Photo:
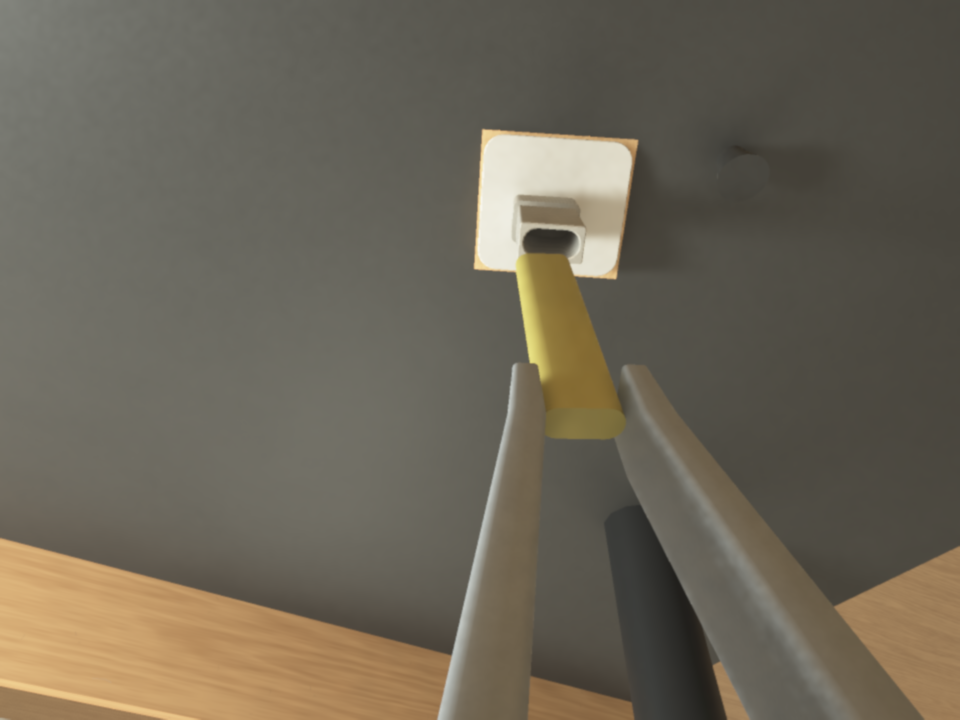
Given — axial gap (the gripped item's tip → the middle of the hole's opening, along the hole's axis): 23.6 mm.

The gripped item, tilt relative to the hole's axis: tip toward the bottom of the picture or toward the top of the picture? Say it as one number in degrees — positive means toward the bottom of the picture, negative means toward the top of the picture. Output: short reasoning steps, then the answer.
Tip at (542, 265)
50 mm back along its center line: (559, 332)
If it were straight, that would be at (552, 311)
The difference has a component of 20.9 px toward the bottom of the picture
At about 3.31 px/mm, that's 20.9 / 3.31 = 6.3 mm
Its back end leans asin(6.3 / 50) = 7° that way, so its tip points toward the top of the picture
So: -7
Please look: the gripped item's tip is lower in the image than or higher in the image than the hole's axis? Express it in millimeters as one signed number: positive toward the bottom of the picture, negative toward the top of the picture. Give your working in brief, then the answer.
Tip at (542, 265), hole at (551, 243)
Gap along the axis ≈ 23.6 mm
Pushed straight in, it lands at (539, 249)
Its miss has a component of 5.7 px toward the bottom of the picture
Scale that way ≈ 2.52 px/mm
Offset = 5.7 / 2.52 = 2.3 mm
So: +2.3
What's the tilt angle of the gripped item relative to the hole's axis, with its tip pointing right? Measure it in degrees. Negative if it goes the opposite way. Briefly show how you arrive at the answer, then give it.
Tip at (542, 265)
50 mm back along its center line: (559, 332)
If it were straight, that would be at (552, 311)
The difference has a component of 8.4 px right
At about 3.53 px/mm, that's 8.4 / 3.53 = 2.4 mm
Its back end leans asin(2.4 / 50) = 3° that way, so its tip points left
So: -3
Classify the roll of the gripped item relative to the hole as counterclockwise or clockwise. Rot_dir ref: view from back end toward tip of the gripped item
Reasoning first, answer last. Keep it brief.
Across its tip, its midline runs from (515, 264) to (569, 265)
Matched to the hole, that would run from (515, 263) to (569, 266)
So it's rolled about 2° counterclockwise
So: counterclockwise
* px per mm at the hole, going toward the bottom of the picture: 2.5
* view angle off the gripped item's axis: 23 deg
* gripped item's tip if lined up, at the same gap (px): (556, 259)
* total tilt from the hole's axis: 8 deg
